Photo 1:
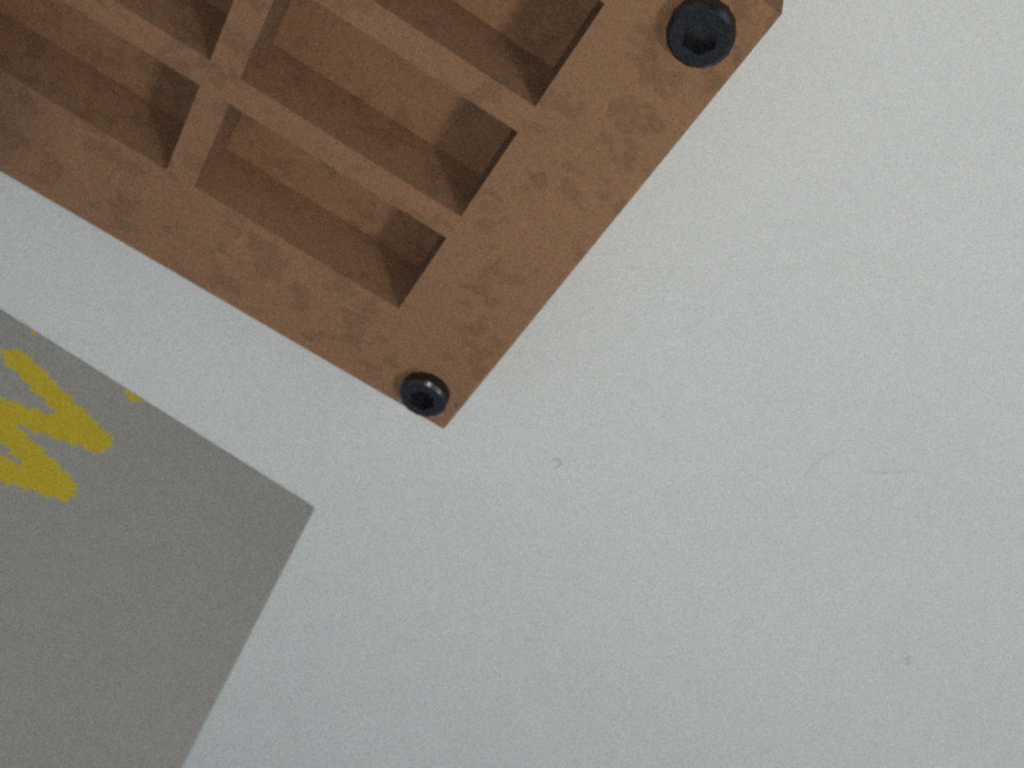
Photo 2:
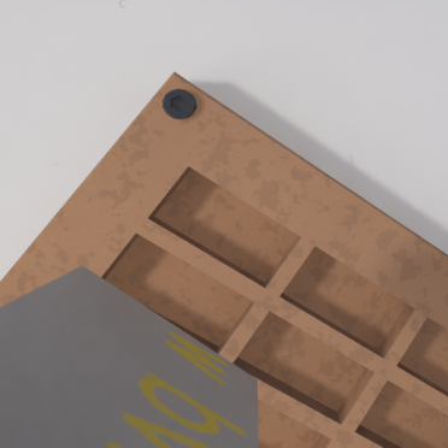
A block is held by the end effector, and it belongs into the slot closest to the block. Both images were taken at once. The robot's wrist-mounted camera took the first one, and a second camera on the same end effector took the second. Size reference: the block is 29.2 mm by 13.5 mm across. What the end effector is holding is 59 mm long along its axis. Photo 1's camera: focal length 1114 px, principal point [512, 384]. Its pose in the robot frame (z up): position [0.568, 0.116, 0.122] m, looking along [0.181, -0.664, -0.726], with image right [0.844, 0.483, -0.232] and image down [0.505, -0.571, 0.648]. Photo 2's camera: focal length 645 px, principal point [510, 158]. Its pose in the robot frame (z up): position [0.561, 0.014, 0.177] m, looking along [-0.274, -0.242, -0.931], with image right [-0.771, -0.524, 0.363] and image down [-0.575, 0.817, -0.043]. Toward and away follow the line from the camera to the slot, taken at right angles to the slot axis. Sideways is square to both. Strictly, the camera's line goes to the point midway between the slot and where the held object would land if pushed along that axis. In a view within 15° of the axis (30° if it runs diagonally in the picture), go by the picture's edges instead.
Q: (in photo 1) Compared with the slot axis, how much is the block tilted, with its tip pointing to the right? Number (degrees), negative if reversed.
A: 1
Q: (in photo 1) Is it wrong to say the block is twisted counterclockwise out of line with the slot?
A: Yes
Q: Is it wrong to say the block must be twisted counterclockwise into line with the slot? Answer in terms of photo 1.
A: No
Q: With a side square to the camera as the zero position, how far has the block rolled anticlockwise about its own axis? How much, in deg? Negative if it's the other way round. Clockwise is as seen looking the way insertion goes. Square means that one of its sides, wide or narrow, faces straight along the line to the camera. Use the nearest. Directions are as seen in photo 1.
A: 2
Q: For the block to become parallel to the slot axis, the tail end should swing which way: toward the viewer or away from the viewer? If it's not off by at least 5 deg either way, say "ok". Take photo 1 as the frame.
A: ok
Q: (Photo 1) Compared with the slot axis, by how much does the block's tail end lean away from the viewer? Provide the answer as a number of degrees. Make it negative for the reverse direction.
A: -1
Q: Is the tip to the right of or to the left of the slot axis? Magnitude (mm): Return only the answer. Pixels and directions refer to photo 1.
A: Left, 2 mm
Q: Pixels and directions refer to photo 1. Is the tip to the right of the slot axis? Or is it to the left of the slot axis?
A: Left
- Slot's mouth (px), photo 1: [376, 105]
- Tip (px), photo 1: [115, 444]
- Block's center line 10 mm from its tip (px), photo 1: [43, 541]
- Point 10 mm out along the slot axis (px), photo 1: [346, 148]
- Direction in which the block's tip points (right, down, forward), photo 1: [0.24, -0.63, 0.74]
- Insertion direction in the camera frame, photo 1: [0.23, -0.65, 0.73]
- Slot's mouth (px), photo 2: [177, 295]
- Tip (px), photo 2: [140, 364]
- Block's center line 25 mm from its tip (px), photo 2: [100, 427]
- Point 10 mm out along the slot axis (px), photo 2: [171, 303]
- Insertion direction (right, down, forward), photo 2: [-0.36, 0.04, 0.93]
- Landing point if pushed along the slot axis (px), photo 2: [183, 299]
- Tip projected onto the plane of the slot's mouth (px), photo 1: [363, 96]
